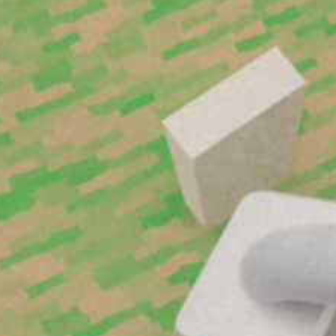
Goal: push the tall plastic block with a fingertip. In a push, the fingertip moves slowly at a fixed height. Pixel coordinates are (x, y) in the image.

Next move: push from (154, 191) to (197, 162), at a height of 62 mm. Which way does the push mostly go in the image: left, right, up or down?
right

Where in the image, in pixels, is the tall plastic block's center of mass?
(236, 151)

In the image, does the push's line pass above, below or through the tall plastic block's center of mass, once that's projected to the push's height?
Through it

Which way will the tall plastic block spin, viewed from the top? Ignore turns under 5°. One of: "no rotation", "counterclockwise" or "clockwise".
no rotation
